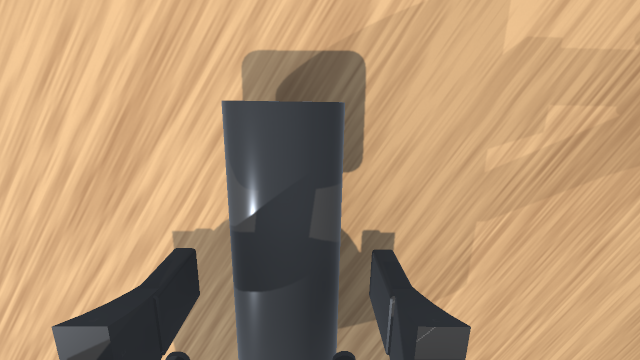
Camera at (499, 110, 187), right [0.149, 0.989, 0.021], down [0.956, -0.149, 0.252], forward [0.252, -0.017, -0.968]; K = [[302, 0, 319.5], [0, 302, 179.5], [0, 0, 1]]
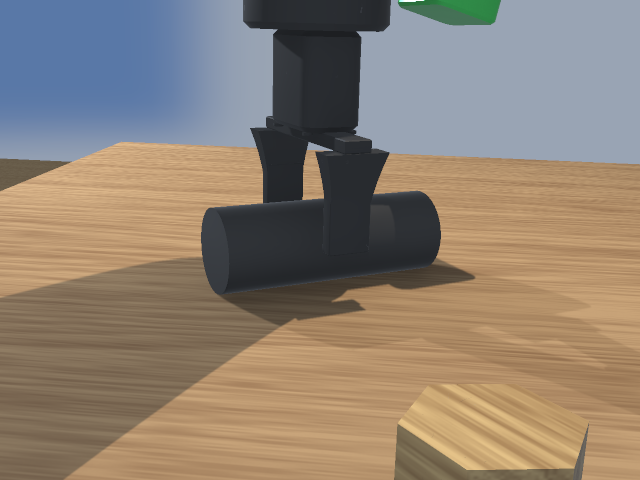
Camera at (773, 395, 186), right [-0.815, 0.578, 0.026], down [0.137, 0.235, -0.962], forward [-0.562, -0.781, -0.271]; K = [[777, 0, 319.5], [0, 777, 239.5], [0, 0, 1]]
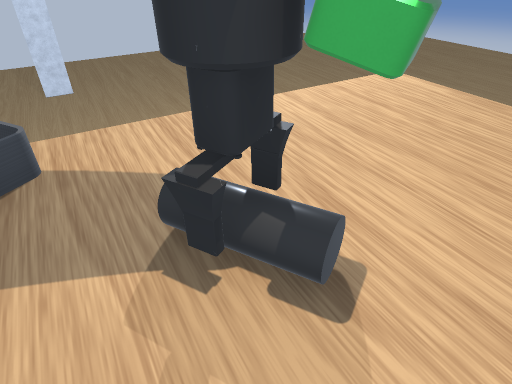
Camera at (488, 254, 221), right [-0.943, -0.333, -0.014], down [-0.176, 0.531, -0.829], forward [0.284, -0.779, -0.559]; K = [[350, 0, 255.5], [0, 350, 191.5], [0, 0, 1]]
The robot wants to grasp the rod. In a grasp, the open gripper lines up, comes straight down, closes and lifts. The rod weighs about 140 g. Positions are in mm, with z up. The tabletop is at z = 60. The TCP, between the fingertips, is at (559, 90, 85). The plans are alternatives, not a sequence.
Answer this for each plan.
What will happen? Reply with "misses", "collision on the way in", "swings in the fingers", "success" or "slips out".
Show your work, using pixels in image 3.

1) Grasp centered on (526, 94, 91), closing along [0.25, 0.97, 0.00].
Open fingertips: (258, 250) and (313, 192)
Their height above the table: 31 mm
Way in: clear.
The fingers overlap it by 10 mm from their tips.
They meet a corner or a slope.
That's too steep for friction to hold.
Answer: slips out

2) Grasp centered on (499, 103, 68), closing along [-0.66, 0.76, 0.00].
Open fingertips: (301, 232) and (360, 309)
Their height above the table: 8 mm
Way in: a finger hits the rod at (289, 200).
Answer: collision on the way in

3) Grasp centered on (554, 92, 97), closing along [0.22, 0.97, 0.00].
Open fingertips: (213, 229) and (272, 176)
Their height above the table: 37 mm
Way in: clear.
The fingers overlap it by 4 mm from their tips.
They meet a corner or a slope.
That's too steep for friction to hold.
Answer: slips out

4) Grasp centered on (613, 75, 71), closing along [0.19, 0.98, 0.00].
Open fingertips: (148, 226) and (206, 181)
Their height above the table: 11 mm
Way in: clear.
The fingers overlap it by 30 mm from their tips.
Width at the pads: 40 mm
Once gripped, the pads press on it head-on.
Weight: about 140 g
Center of mass: (248, 220), 56 mm horizontally from the middle of where it's gripped
The pads can hold that.
Answer: success

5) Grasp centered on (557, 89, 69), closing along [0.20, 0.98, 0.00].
Open fingertips: (215, 261) and (268, 205)
Their height above the table: 9 mm
Way in: clear.
The fingers overlap it by 32 mm from their tips.
Width at the pads: 40 mm
Once gripped, the pads press on it head-on.
Weight: about 140 g
Center of mass: (248, 220), 4 mm horizontally from the middle of where it's gripped
The pads can hold that.
Answer: success

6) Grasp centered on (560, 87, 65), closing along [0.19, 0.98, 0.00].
Open fingertips: (213, 262) and (265, 207)
Their height above the table: 5 mm
Way in: clear.
The fingers overlap it by 36 mm from their tips.
Width at the pads: 40 mm
Once gripped, the pads press on it head-on.
Weight: about 140 g
Center of mass: (248, 220), 8 mm horizontally from the middle of where it's gripped
The pads can hold that.
Answer: success

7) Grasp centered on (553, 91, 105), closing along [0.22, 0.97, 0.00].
Open fingertips: (214, 218) and (275, 166)
Their height above the table: 45 mm
Way in: clear.
Between the pads: nothing. They close 3 mm short of it.
Answer: misses

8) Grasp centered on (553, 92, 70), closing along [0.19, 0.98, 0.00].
Open fingertips: (220, 265) and (272, 208)
Their height above the table: 10 mm
Way in: clear.
The fingers overlap it by 31 mm from their tips.
Width at the pads: 41 mm
Once gripped, the pads press on it head-on.
Weight: about 140 g
Center of mass: (248, 220), 1 mm horizontally from the middle of where it's gripped
The pads can hold that.
Answer: success
